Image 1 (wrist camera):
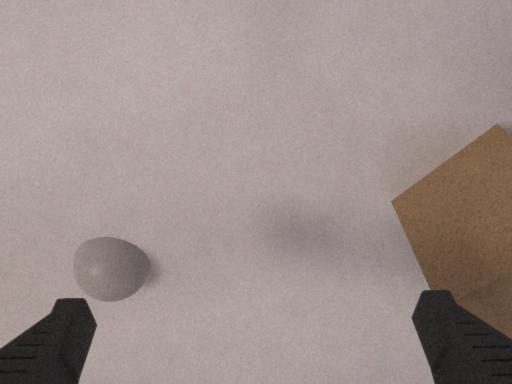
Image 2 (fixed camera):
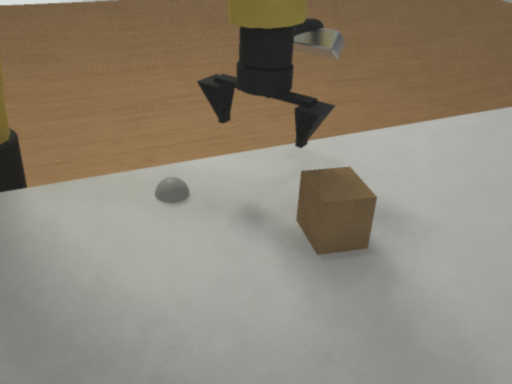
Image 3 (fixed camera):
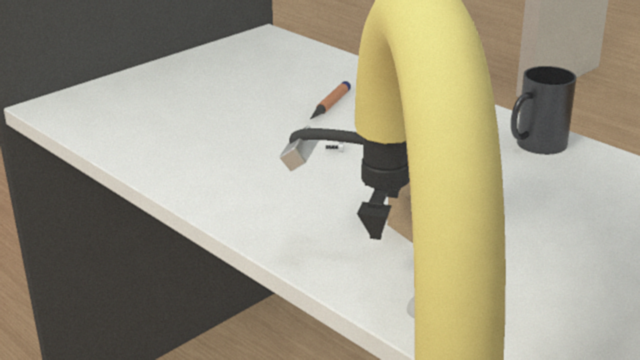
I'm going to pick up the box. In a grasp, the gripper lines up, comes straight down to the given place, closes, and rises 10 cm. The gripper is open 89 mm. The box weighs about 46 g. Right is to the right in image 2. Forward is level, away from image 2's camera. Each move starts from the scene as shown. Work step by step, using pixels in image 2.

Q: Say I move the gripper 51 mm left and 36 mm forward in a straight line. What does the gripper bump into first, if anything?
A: Path of the gripper's tip: (261, 132) to (214, 117)
Height above the table: 72 mm to 72 mm
Nothing is in the way.
Answer: Nothing

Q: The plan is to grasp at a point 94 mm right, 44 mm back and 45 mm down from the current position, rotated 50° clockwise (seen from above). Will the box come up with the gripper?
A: Open fingertips: (339, 173) and (362, 217)
Their height above the table: 28 mm
Way in: a finger hits the box at (362, 194).
Answer: No

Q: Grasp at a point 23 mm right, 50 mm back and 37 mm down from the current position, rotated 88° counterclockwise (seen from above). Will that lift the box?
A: Open fingertips: (257, 205) and (305, 172)
Their height above the table: 35 mm
Way in: clear.
Between the pads: nothing. They close 11 mm to the side of it.
Answer: No.

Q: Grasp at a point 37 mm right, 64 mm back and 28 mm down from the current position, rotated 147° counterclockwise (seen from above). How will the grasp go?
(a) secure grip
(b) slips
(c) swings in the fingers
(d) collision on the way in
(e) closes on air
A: Open fingertips: (278, 167) and (319, 209)
Their height above the table: 44 mm
Way in: a finger hits the box at (330, 200).
Answer: d

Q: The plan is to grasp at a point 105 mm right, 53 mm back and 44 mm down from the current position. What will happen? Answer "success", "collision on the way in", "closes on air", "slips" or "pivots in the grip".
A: Open fingertips: (324, 184) and (404, 212)
Their height above the table: 29 mm
Way in: clear.
The fingers overlap it by 29 mm from their tips.
They meet a corner or a slope.
That's too steep for friction to hold.
Answer: slips

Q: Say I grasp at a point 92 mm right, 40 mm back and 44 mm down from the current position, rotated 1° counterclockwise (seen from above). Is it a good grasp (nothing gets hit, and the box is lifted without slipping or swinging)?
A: Open fingertips: (310, 178) and (389, 204)
Their height above the table: 29 mm
Way in: clear.
The fingers overlap it by 29 mm from their tips.
They meet a corner or a slope.
That's too steep for friction to hold.
Answer: No
